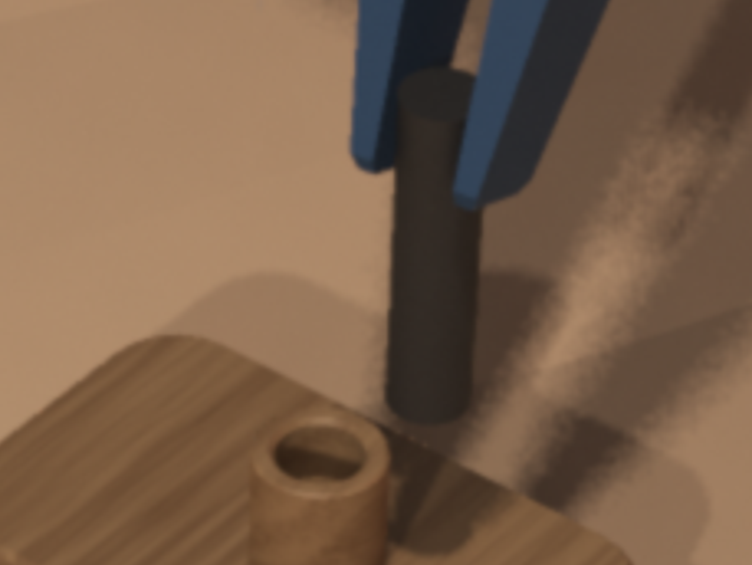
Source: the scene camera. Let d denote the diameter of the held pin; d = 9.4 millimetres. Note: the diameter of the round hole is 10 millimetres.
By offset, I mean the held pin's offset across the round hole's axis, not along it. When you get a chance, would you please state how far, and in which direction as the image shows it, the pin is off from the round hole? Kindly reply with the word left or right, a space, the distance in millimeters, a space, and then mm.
right 11.4 mm
